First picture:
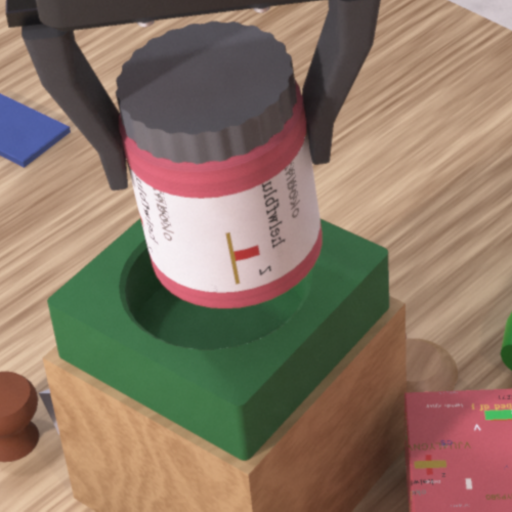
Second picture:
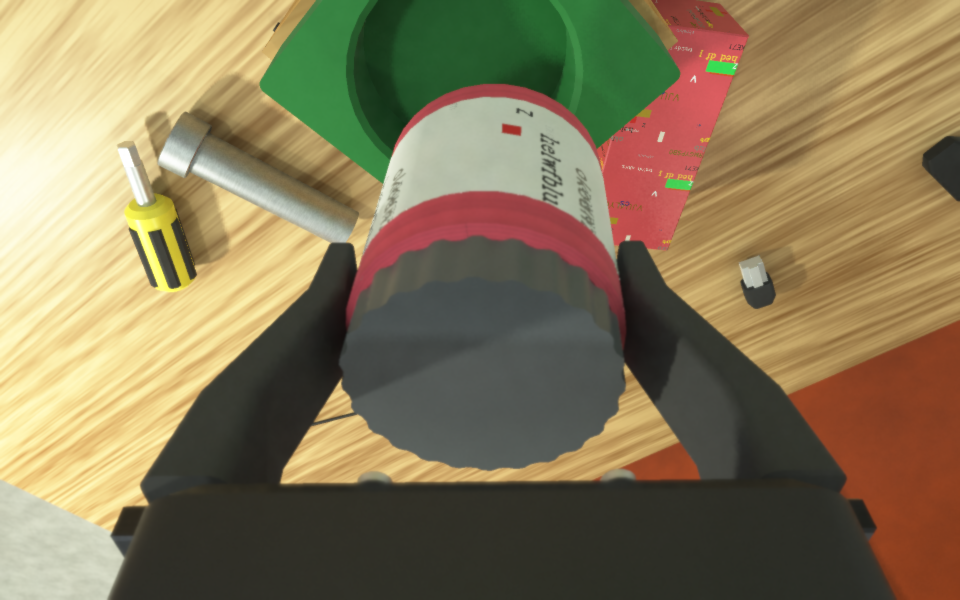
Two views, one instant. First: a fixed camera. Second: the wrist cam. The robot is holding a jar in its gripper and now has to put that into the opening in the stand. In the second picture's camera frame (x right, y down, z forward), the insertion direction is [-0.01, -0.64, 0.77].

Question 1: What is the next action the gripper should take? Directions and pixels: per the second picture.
Tilt the jar's tail end 4° right, pivoting on its leading end. Move the jar 8.2 mm left and 17.0 mm toward the camera. Then push it straight in.
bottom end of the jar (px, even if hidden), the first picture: (237, 248)
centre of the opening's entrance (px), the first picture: (215, 277)
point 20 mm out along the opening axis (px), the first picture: (210, 237)
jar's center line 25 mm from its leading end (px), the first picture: (227, 196)
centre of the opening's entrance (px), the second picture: (464, 83)
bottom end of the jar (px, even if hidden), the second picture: (495, 181)
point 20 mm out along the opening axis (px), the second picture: (464, 112)
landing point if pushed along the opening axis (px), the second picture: (492, 134)
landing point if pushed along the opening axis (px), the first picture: (243, 307)

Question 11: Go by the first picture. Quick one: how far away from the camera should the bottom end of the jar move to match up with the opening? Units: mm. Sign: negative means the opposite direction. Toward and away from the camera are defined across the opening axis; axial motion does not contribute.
16.6

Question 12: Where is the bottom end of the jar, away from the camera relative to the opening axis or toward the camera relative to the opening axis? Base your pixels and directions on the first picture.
toward

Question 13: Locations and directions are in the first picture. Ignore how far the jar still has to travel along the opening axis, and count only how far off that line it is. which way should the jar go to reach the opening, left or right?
left

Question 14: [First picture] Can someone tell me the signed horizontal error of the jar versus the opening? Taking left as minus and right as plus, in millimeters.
+8.9 mm
